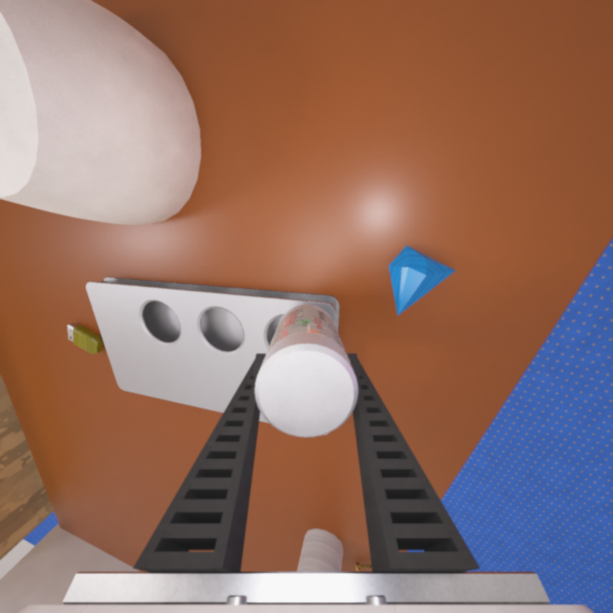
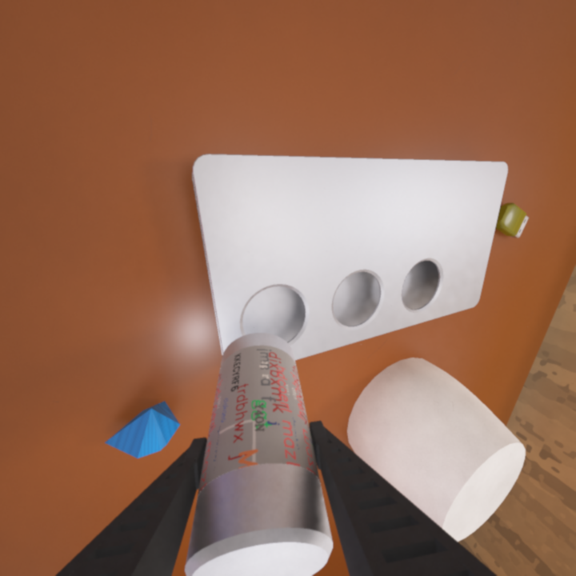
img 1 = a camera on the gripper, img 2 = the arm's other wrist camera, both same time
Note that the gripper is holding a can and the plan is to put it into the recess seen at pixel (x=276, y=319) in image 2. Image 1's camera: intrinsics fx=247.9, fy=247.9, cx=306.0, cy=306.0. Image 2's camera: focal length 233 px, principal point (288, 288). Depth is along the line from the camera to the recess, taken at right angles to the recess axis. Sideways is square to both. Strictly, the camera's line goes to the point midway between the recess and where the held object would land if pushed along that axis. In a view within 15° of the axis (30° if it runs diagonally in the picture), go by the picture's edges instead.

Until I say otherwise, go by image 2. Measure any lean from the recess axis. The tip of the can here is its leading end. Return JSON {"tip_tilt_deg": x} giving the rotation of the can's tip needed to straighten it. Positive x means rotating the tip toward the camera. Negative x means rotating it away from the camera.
{"tip_tilt_deg": -2}

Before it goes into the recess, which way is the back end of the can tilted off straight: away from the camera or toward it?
The back end is tilted 2° away from the camera.

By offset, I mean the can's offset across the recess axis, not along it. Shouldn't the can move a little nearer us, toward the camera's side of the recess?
Yes

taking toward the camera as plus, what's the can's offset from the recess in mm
-8.0 mm

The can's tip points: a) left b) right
b

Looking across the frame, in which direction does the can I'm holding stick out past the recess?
To the left.

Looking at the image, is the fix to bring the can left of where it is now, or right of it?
The fix is to bring it right.

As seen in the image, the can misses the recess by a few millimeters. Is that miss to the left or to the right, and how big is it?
To the left, 21.8 mm
